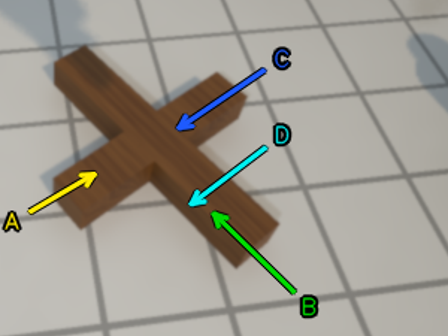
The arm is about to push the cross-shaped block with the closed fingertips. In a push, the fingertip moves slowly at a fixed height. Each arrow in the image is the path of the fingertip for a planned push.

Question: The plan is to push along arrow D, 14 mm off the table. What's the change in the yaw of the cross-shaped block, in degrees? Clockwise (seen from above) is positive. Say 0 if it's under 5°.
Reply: 20
